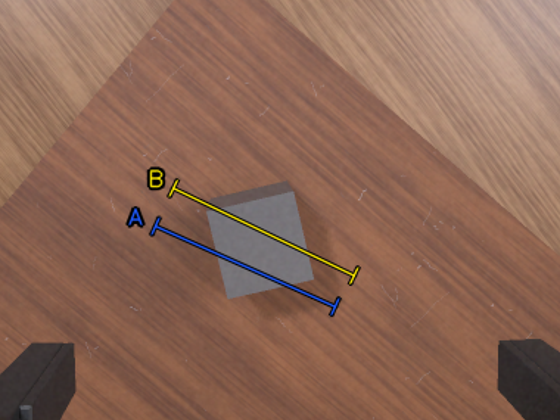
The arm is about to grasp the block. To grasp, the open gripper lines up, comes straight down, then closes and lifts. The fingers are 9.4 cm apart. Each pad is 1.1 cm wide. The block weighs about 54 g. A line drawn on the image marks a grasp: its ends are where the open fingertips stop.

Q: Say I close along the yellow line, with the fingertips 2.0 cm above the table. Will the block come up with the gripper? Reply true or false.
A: true
